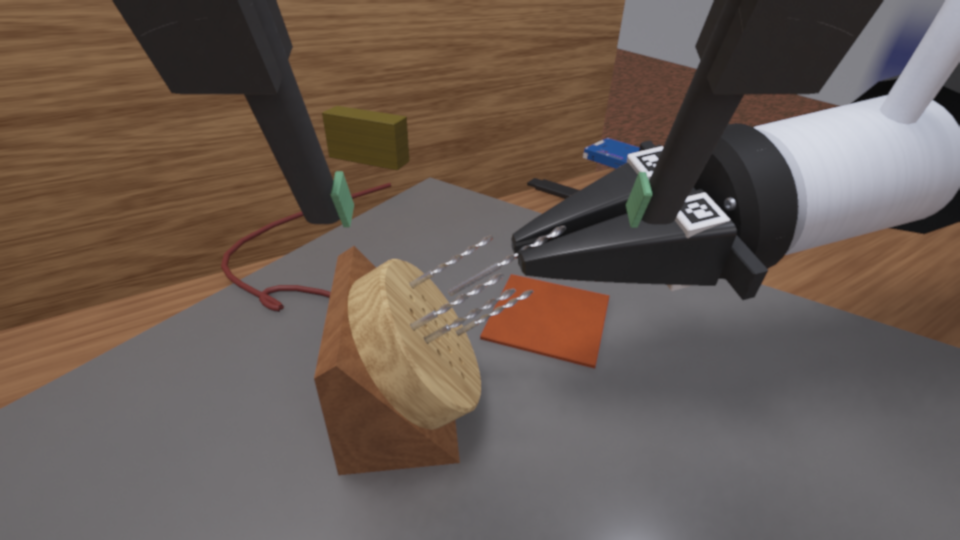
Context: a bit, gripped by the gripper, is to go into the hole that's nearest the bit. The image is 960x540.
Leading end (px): (449, 293)
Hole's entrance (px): (424, 311)
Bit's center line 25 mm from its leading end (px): (498, 265)
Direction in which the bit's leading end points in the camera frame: [-0.84, 0.48, 0.24]

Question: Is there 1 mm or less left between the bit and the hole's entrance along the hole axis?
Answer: No
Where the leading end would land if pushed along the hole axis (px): (422, 309)
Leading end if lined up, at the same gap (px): (451, 295)
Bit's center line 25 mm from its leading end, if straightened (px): (497, 264)
